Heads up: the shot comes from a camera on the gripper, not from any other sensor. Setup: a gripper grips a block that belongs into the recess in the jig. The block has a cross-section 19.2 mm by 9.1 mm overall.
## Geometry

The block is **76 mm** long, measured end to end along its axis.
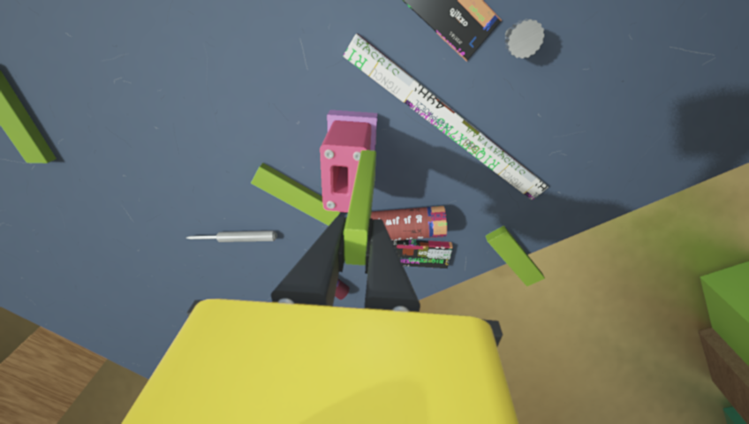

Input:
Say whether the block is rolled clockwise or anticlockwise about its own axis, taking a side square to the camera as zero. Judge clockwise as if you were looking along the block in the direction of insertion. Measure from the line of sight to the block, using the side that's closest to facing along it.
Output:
Anticlockwise
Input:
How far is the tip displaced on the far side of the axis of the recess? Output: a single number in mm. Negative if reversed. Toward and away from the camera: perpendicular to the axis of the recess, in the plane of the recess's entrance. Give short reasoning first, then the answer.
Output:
Tip at [368, 164], recess at [340, 181]
Gap along the axis ≈ 3.5 mm
Pushed straight in, it lands at [368, 162]
Its miss has a component of 24.8 px nearer to the camera
Scale that way ≈ 1.41 px/mm
Offset = 24.8 / 1.41 = 17.6 mm
=> -17.6
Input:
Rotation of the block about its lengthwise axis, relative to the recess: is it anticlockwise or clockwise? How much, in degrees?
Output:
1° anticlockwise
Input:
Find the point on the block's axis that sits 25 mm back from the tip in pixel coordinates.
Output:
[365, 185]
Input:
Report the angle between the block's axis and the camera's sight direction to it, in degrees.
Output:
27
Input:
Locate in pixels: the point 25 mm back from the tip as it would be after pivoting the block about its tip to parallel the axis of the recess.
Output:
[365, 185]
